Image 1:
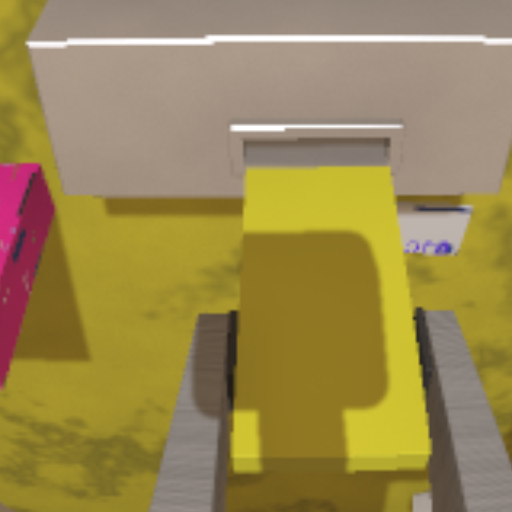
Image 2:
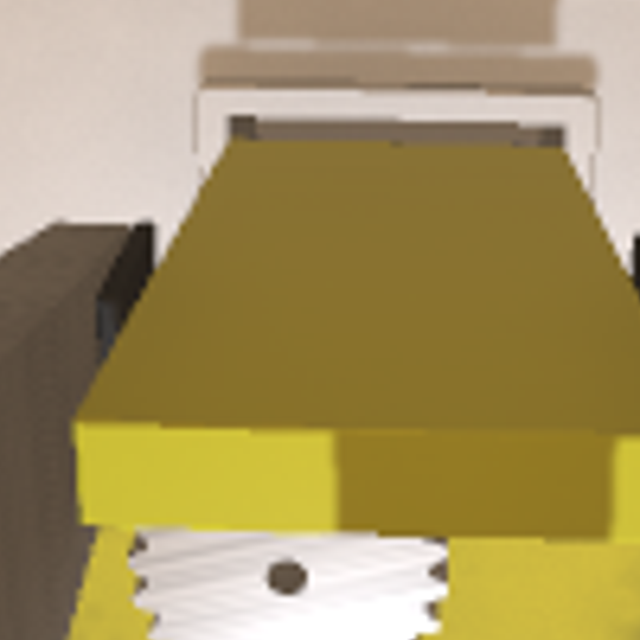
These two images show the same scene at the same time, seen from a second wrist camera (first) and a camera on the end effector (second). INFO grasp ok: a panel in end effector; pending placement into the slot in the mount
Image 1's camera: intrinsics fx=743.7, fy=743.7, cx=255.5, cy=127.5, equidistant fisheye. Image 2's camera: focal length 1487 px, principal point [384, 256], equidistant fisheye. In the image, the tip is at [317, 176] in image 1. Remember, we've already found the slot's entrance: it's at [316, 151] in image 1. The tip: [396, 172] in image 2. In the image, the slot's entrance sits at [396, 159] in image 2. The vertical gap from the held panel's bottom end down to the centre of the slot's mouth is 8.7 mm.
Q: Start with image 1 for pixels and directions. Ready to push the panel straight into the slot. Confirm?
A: Yes. It's lined up and straight, so push it straight in.
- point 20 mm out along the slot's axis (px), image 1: [319, 208]
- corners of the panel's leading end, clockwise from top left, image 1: [246, 167], [389, 166], [387, 185], [246, 186]
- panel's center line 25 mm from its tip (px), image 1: [321, 253]
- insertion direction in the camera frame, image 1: [0.02, -0.62, 0.78]
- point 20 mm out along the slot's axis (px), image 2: [395, 204]
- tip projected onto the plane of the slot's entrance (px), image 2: [396, 154]
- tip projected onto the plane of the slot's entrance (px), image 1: [316, 153]
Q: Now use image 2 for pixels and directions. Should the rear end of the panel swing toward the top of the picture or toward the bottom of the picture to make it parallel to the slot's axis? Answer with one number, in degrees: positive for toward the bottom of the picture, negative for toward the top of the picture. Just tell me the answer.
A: 0
